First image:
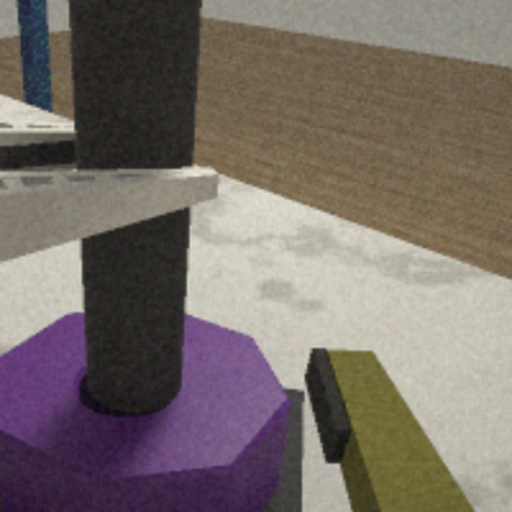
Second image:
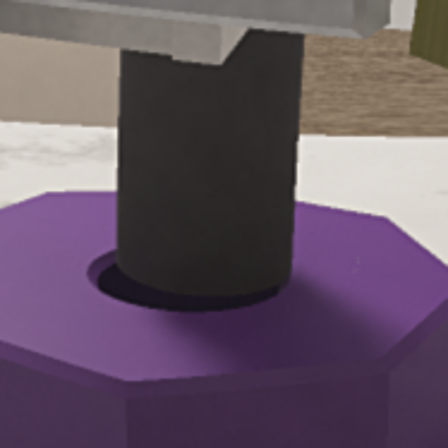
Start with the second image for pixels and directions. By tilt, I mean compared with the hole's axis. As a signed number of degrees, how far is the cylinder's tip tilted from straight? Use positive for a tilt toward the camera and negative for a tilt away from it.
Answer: -2°

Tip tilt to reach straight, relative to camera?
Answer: 2° toward the camera.

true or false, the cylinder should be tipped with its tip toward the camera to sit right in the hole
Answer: true

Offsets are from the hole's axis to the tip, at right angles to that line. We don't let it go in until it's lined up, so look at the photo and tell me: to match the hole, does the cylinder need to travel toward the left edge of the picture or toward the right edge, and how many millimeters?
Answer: Toward the left edge, 2.1 mm

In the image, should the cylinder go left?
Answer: Yes
